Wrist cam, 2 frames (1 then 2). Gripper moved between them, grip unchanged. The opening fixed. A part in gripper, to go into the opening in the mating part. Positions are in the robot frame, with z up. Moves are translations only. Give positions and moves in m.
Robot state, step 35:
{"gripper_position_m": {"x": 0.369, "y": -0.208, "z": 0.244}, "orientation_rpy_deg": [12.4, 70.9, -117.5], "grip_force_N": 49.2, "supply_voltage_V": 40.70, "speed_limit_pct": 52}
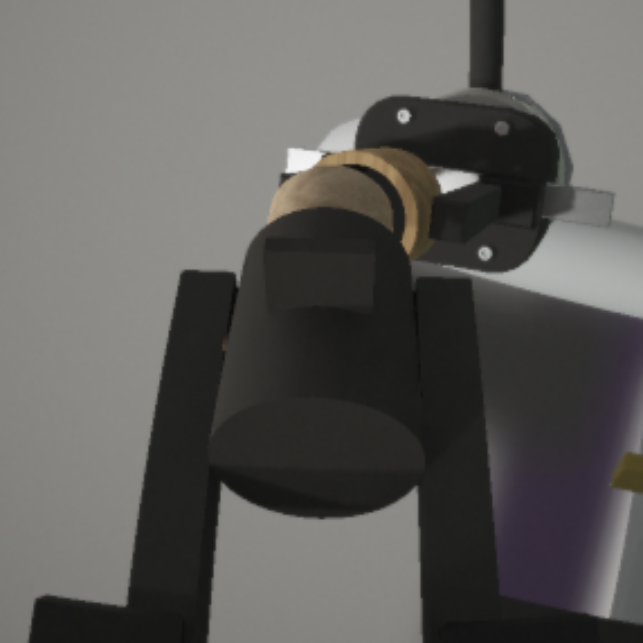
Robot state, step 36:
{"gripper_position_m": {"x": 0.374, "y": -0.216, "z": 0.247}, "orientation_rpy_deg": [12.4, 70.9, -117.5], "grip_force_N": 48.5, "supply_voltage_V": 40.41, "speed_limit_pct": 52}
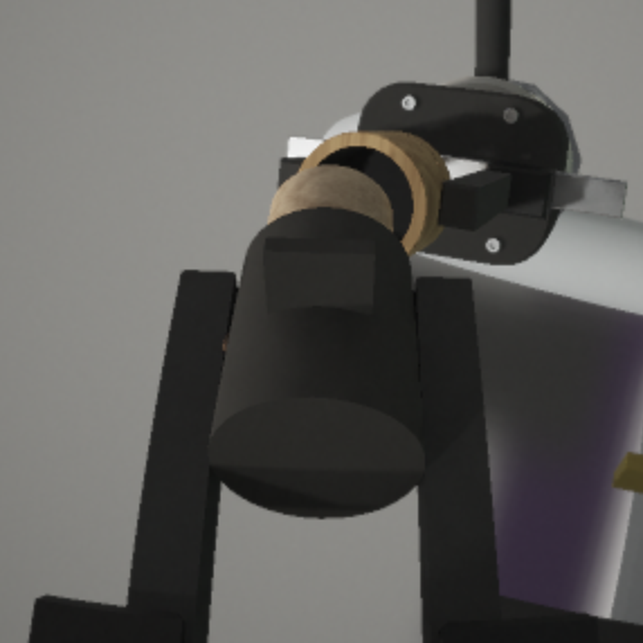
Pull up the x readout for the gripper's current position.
0.374
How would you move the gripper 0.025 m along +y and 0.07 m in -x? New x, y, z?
{"x": 0.304, "y": -0.191, "z": 0.247}
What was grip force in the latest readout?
48.5 N
